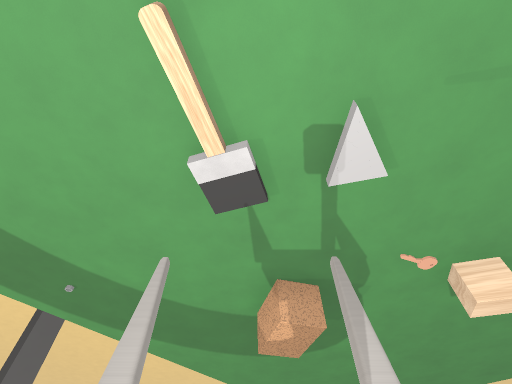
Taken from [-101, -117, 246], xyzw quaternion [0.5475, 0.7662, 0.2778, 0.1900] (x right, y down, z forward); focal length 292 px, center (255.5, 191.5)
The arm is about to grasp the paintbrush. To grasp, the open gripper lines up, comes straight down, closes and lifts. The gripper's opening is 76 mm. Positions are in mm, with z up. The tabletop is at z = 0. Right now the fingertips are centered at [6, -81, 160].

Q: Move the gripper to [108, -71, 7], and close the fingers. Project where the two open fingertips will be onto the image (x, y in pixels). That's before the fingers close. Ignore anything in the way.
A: [194, 203] and [264, 203]

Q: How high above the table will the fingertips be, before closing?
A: 7 mm

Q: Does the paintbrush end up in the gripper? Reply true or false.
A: false

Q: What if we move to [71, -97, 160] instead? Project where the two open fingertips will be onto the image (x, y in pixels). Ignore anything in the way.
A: [126, 320] and [255, 319]

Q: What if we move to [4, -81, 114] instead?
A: [186, 194] and [315, 194]
